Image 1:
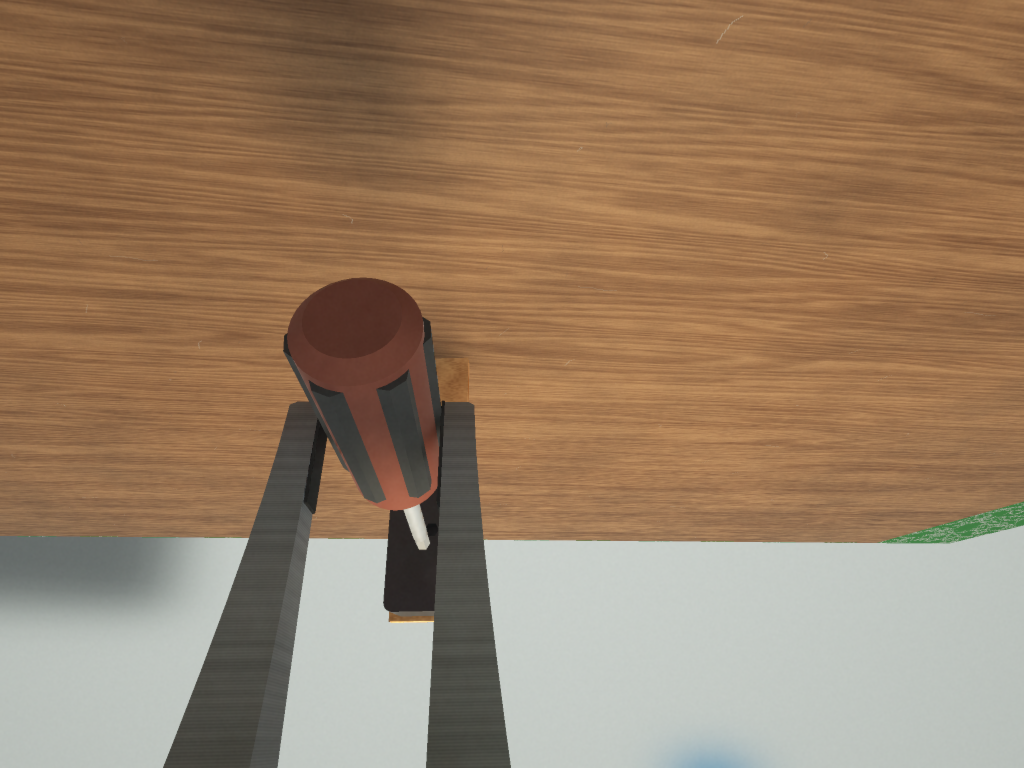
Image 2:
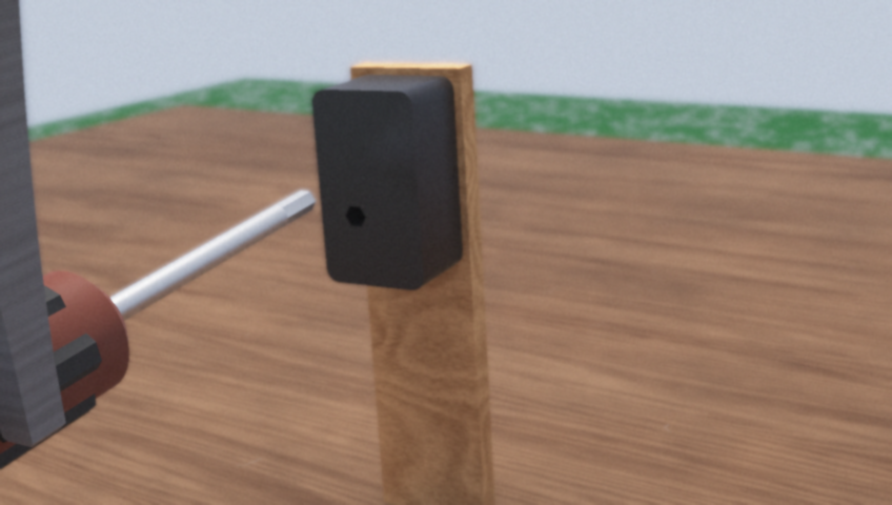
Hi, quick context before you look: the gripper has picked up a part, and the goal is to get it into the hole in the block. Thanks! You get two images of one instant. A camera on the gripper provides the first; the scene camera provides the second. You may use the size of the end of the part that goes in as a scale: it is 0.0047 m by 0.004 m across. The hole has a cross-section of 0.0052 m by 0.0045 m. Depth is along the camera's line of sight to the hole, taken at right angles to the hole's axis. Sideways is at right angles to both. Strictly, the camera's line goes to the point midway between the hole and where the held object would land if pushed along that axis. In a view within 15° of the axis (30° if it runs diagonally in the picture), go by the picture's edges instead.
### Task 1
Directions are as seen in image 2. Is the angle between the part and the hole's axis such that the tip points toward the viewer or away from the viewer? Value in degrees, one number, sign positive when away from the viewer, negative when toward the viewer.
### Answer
-5

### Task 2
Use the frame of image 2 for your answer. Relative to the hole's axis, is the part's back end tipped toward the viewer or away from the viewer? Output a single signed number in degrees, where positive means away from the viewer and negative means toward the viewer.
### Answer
5

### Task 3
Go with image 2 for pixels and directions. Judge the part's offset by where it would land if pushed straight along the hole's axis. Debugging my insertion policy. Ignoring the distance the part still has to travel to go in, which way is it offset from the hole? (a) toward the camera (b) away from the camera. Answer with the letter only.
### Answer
a

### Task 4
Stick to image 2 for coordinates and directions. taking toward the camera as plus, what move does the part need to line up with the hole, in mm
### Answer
-3.6 mm

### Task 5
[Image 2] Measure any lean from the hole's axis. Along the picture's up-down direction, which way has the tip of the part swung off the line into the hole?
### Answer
Upward

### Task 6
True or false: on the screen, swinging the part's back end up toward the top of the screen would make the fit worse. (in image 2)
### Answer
False
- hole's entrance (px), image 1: (431, 529)
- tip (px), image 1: (423, 543)
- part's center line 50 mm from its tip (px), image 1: (406, 489)
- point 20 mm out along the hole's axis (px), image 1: (423, 517)
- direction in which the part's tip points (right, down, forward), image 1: [-0.04, 0.52, 0.85]
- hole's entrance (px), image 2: (355, 216)
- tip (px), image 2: (307, 199)
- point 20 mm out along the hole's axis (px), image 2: (306, 241)
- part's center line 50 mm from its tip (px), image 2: (139, 296)
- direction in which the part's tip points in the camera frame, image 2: [0.49, -0.36, 0.79]
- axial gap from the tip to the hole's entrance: 18.1 mm
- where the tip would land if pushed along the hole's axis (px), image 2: (352, 179)
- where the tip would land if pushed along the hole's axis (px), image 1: (430, 553)
